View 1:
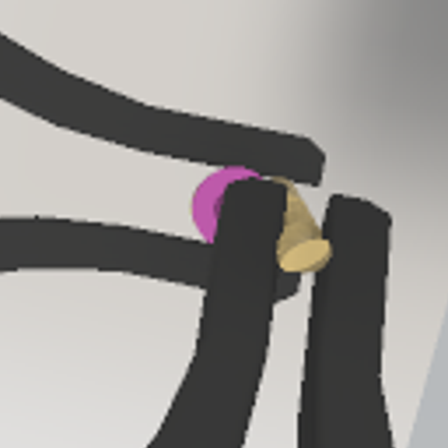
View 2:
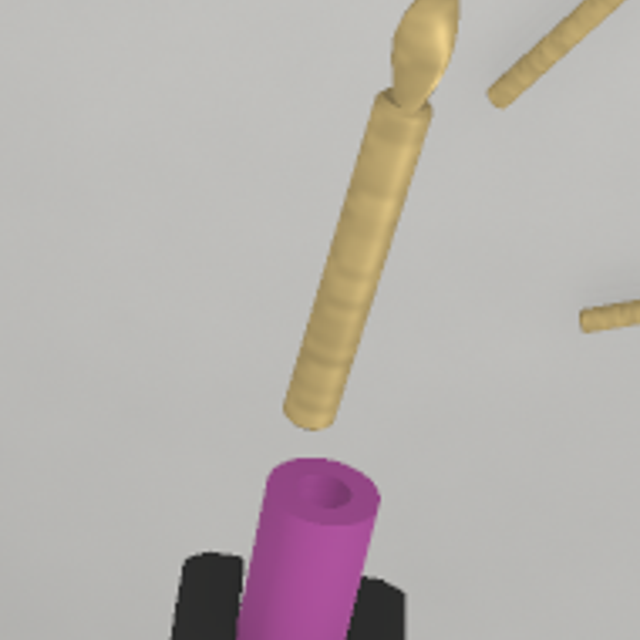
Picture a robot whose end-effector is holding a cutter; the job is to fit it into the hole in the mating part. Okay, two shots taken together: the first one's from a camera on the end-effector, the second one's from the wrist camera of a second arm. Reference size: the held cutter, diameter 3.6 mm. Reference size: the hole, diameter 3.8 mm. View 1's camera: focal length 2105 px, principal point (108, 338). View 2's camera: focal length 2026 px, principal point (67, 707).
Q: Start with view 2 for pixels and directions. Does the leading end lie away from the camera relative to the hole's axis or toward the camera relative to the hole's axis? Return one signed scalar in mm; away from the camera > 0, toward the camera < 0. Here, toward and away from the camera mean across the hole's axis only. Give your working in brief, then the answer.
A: Leading end at (307, 417), hole at (323, 491)
Gap along the axis ≈ 3.2 mm
Pushed straight in, it lands at (298, 456)
Its miss has a component of 28.4 px away from the camera
Scale that way ≈ 8.43 px/mm
Offset = 28.4 / 8.43 = 3.4 mm
=> +3.4
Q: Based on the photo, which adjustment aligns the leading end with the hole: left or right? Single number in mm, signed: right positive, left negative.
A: +2.1
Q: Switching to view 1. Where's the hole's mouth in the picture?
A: (234, 209)
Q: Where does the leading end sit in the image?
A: (278, 197)
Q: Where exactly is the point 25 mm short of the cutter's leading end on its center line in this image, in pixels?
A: (289, 221)
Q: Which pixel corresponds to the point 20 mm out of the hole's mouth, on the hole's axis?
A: (241, 210)
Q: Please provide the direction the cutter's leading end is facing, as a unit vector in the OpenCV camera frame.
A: [0.05, -0.14, 0.99]
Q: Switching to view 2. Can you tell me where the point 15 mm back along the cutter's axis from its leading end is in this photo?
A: (369, 218)
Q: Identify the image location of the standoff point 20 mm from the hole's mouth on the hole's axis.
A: (385, 220)
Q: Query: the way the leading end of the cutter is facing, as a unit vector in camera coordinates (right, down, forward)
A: [-0.18, 0.72, 0.67]
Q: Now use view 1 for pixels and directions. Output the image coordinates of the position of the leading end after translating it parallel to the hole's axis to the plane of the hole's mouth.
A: (276, 197)
